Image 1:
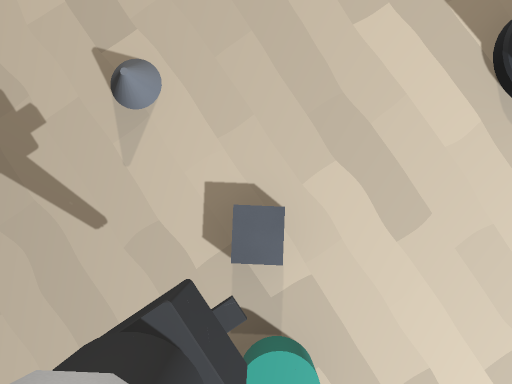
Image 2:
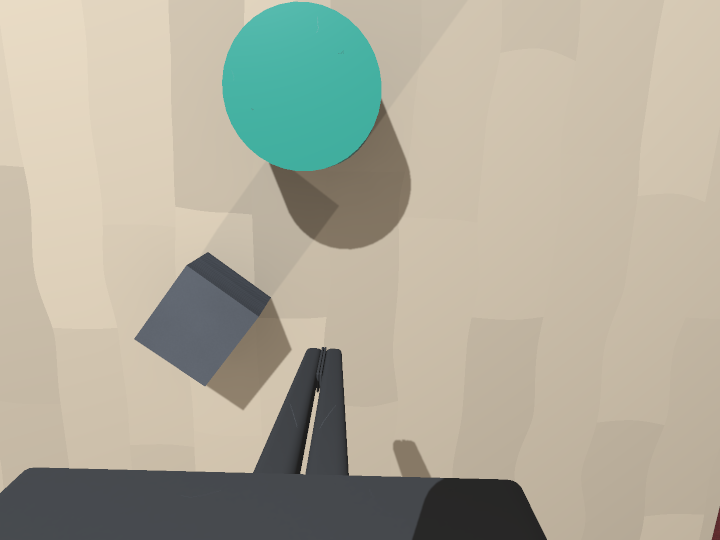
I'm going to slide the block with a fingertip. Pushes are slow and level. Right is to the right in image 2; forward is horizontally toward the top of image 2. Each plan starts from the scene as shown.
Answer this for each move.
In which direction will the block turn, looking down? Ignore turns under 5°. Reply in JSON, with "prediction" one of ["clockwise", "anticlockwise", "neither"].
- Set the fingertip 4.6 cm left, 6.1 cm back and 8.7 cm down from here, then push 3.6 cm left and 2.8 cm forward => {"prediction": "clockwise"}
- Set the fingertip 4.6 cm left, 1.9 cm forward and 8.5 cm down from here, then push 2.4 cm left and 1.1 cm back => {"prediction": "anticlockwise"}
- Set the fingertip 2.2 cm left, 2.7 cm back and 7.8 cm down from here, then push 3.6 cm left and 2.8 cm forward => {"prediction": "anticlockwise"}
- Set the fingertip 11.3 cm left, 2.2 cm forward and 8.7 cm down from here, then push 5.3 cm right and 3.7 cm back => {"prediction": "clockwise"}
